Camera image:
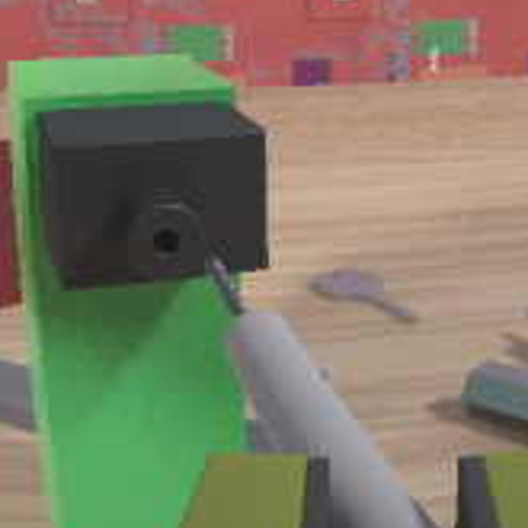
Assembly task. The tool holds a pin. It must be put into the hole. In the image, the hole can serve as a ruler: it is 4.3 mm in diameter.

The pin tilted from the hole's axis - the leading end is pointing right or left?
Right
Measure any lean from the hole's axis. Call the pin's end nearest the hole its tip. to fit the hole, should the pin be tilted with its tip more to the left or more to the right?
left
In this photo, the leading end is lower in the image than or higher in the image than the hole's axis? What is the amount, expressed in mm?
Higher, 0.7 mm
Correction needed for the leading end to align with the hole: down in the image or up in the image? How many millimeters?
Down, 0.7 mm
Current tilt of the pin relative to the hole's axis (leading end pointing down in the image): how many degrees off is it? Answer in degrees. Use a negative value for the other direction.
3
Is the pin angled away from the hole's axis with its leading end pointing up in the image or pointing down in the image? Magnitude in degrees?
Down, 3 degrees
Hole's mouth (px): (166, 243)
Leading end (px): (208, 258)
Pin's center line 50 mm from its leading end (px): (289, 394)
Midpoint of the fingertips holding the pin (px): (392, 527)
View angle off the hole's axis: 23 degrees
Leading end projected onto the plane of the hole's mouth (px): (191, 236)
